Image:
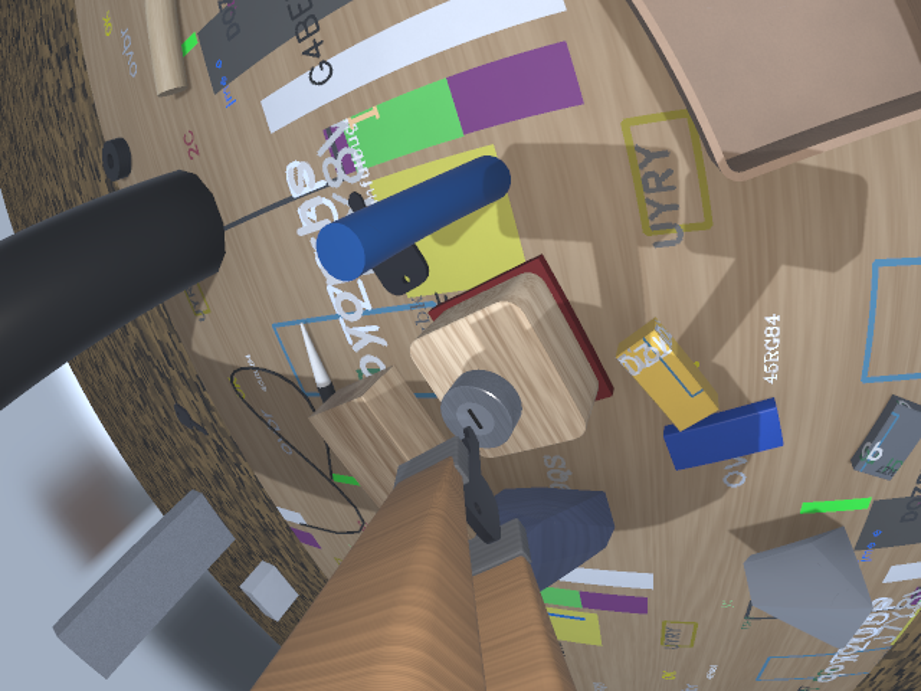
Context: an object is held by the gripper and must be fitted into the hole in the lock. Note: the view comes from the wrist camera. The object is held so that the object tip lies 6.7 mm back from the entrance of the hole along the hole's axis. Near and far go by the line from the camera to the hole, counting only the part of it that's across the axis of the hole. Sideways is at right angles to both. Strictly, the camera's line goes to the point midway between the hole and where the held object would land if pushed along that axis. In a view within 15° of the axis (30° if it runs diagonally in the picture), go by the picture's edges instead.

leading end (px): (469, 429)
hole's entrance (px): (475, 419)
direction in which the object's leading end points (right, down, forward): [0.00, -0.30, 0.95]
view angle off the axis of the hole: 45°
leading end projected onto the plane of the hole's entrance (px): (477, 418)
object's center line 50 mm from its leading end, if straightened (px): (399, 536)

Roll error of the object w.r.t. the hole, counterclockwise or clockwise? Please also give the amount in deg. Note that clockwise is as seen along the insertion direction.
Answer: 0°

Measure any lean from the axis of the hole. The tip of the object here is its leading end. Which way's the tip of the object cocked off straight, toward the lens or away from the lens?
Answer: Away

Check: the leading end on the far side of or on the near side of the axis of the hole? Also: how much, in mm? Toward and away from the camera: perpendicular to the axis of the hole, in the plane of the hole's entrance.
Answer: near side, 0.8 mm

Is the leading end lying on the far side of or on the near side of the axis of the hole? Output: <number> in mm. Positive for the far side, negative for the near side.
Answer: -0.8

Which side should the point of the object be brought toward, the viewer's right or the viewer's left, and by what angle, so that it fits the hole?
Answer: The viewer's right, 16°
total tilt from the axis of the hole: 28°
